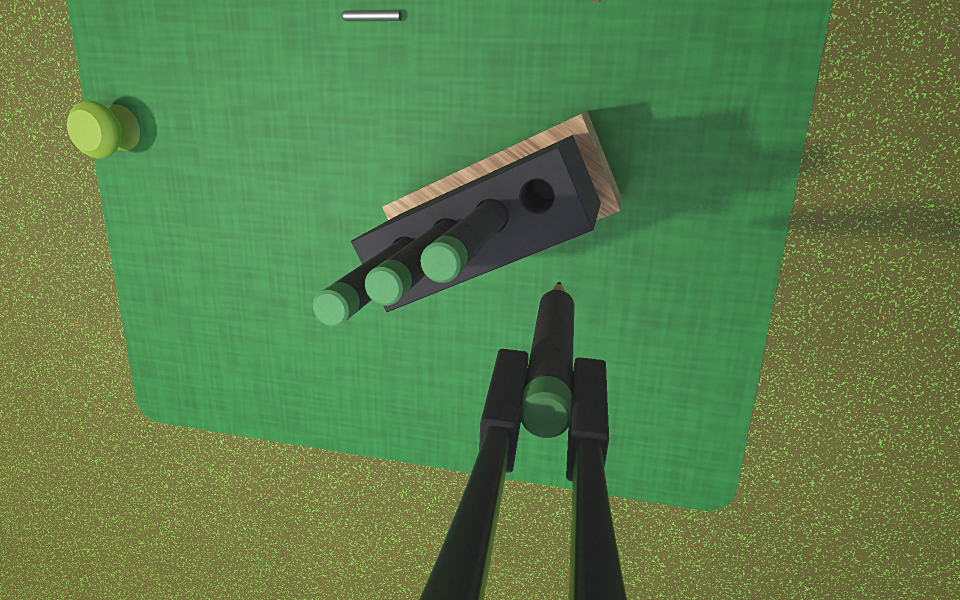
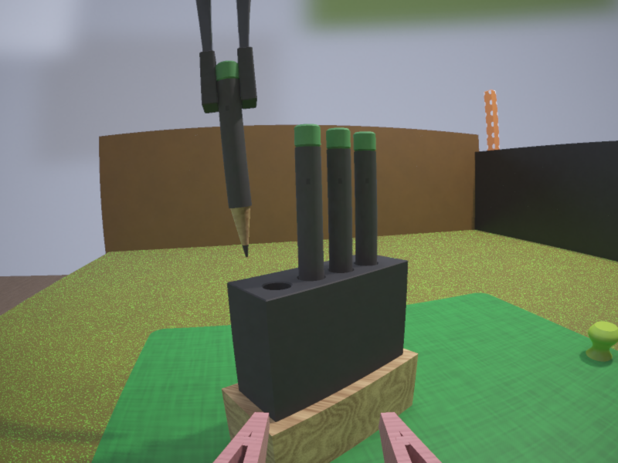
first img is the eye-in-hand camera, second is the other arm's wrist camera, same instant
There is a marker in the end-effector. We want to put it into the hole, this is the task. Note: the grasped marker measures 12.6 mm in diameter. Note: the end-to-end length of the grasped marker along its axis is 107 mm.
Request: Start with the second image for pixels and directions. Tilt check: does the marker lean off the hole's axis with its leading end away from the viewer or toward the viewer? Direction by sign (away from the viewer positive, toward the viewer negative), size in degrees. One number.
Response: 0
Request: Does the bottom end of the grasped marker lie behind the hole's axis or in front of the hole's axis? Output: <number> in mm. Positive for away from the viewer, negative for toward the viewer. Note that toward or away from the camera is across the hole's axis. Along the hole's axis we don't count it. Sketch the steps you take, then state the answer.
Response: The second image: leading end at (246, 257), hole at (277, 285)
The first image: leading end at (559, 283), hole at (537, 196)
Let g be the gap along the axis, d the offset away from the second image's camera, and s the offset to the right in the second image
s ≈ -14.2 mm
In the second image it looks 16.2 mm out along the axis: 0.96 g + 0.29 d + 0.01 s = 16.2
In the first image it looks 20.0 mm out along the axis: 0.21 g + 0.82 d + 0.54 s = 20.0
Solving: g = 7.4 mm, d = 31.8 mm
So: 31.8
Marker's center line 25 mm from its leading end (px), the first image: (557, 303)
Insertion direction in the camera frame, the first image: [0.22, -0.32, 0.92]
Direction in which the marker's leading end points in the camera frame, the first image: [0.15, -0.33, 0.93]
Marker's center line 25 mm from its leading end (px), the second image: (240, 211)
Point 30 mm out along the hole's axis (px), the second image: (274, 220)
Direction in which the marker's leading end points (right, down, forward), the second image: [0.10, 0.98, 0.15]
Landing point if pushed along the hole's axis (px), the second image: (247, 270)
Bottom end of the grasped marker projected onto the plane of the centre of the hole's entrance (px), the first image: (561, 277)
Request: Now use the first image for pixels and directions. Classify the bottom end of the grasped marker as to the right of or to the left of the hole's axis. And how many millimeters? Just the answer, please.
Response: 11.0 mm right
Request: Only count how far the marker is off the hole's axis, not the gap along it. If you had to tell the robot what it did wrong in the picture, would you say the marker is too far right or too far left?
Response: I'd say it's too far right.
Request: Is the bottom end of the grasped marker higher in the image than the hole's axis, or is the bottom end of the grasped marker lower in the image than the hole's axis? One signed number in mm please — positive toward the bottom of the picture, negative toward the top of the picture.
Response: 33.2
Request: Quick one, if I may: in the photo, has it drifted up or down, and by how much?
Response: Down, 33.2 mm
